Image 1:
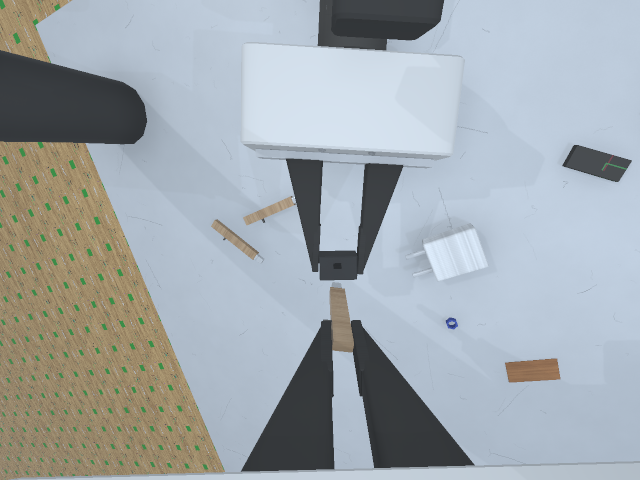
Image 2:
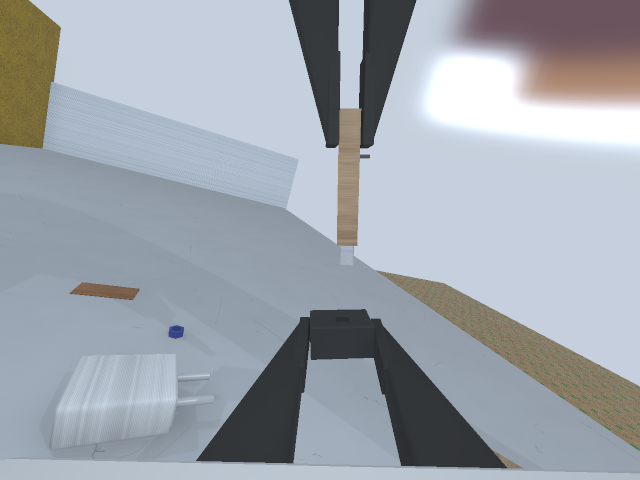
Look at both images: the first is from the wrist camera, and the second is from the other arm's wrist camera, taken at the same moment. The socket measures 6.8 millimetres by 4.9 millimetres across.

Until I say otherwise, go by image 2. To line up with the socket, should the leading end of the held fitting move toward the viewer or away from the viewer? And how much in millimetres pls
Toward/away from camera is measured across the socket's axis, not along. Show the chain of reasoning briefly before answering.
Image 2: tip at [346, 263], socket at [342, 319]
Image 1: tip at [336, 285], socket at [337, 266]
Let g be the gap along the axis, d the offset away from image 2's camera, and s the offset to the right in image 2
s ≈ 1.5 mm
In image 2 it looks 25.8 mm out along the axis: 0.9 g + 0.43 d = 25.8
In image 1 it looks 12.9 mm out along the axis: 0.34 g + 0.91 d - 0.24 s = 12.9
Solving: g = 26.4 mm, d = 4.7 mm
=> toward, 4.7 mm
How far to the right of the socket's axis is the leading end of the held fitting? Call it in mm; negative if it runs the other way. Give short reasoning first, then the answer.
Tip at [346, 263], socket at [342, 319]
Gap along the axis ≈ 26.3 mm
Pushed straight in, it lands at [345, 315]
Its miss has a component of 3.2 px to the right
Scale that way ≈ 2.05 px/mm
Offset = 3.2 / 2.05 = 1.6 mm
=> 1.6
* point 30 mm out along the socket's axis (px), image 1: [339, 281]
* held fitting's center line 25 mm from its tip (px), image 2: [347, 211]
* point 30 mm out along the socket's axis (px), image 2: [343, 258]
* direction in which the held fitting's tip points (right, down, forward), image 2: [-0.01, 0.98, 0.18]
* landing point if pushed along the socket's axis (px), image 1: [334, 271]
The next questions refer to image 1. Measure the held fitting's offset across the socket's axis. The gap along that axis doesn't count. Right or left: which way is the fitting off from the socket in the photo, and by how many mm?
Left, 2.6 mm
